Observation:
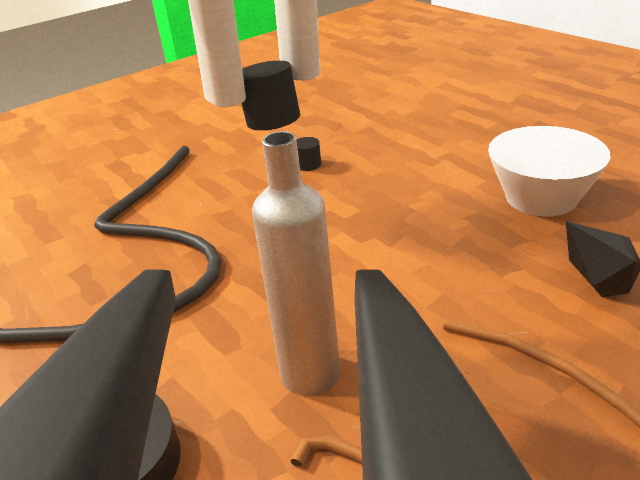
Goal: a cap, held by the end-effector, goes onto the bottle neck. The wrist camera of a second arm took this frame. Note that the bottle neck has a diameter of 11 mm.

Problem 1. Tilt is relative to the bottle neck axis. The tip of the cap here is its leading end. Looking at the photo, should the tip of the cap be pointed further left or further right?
It should be pointed further left.

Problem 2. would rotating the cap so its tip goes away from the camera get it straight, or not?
yes

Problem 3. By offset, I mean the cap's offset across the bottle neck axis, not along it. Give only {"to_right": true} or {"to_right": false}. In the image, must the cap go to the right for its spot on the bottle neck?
{"to_right": true}

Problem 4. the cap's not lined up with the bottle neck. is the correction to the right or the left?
to the right

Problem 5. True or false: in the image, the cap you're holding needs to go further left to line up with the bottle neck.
False
